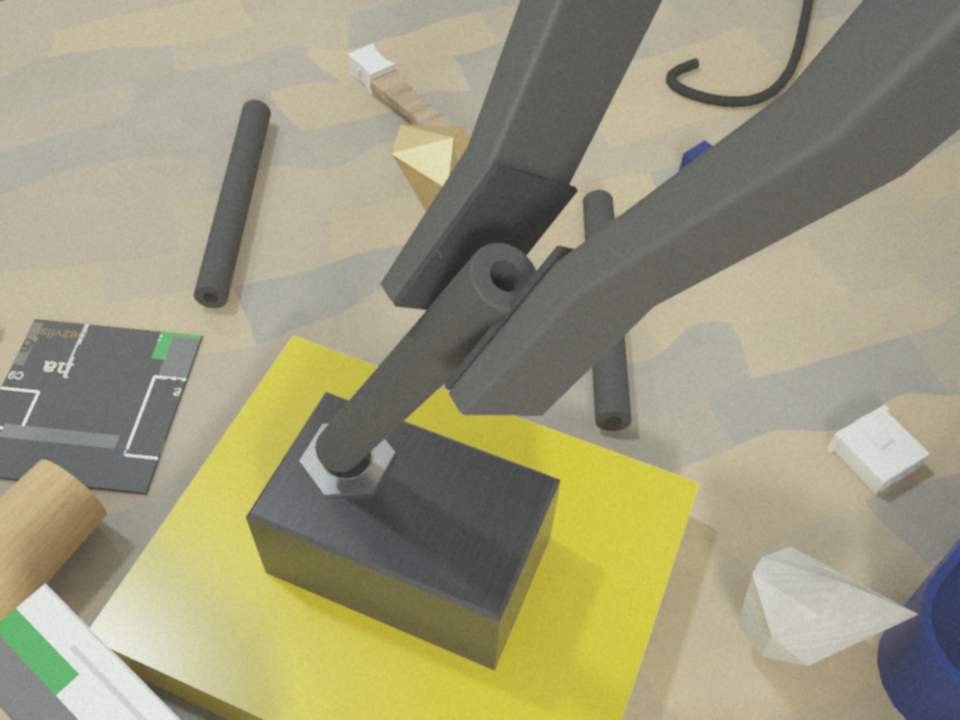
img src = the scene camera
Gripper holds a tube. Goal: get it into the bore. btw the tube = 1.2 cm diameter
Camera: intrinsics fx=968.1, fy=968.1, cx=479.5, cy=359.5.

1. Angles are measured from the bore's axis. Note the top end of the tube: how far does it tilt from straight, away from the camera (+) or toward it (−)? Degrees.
-19°
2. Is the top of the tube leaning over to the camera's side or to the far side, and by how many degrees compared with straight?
To the camera's side, 19 degrees.
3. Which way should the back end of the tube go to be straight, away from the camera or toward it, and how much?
Away from the camera, 19 degrees.
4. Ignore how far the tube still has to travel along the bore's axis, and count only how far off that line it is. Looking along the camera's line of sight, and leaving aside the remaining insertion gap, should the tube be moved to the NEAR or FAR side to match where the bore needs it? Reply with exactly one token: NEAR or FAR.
FAR
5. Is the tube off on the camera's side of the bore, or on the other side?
the camera's side
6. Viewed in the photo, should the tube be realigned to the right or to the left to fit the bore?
Right
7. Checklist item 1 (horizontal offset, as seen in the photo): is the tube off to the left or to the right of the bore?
Left
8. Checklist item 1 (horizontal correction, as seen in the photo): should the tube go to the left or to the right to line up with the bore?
Right
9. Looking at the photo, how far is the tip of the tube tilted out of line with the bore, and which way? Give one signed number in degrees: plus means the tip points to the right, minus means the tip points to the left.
-17°
